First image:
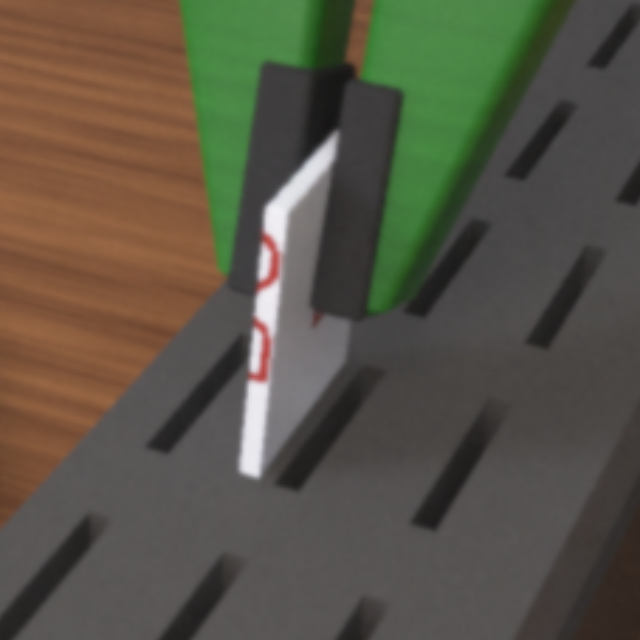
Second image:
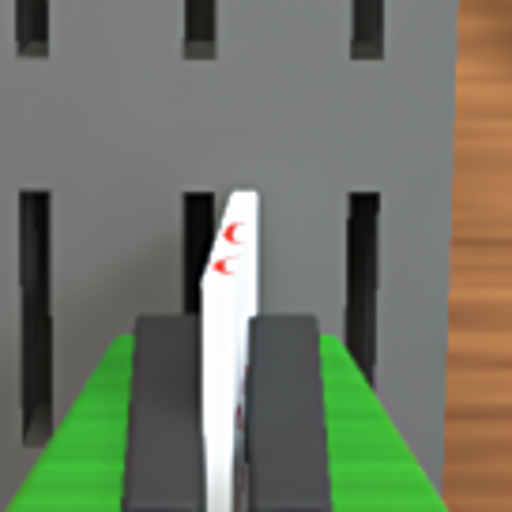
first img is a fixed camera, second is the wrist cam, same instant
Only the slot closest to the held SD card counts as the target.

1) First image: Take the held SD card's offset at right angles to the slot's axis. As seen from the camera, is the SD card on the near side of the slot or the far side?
far
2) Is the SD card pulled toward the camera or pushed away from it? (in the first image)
pushed
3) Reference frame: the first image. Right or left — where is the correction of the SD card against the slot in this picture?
Right
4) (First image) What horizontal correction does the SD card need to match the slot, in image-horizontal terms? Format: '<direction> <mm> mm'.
right 4.1 mm
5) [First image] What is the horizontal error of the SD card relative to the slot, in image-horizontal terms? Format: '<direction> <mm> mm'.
left 4.1 mm
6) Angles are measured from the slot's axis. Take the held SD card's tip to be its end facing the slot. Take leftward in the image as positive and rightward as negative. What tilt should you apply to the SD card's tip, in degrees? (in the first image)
-4°
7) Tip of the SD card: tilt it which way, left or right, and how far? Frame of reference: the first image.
4° to the right
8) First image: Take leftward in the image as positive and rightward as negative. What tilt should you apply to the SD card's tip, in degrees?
-4°
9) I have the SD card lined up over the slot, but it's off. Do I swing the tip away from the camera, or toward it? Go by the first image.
Toward the camera.
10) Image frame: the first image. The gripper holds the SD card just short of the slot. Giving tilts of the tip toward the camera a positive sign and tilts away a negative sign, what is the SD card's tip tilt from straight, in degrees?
-2°
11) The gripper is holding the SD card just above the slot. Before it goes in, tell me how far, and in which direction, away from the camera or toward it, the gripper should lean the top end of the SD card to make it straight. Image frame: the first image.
2 degrees, away from the camera
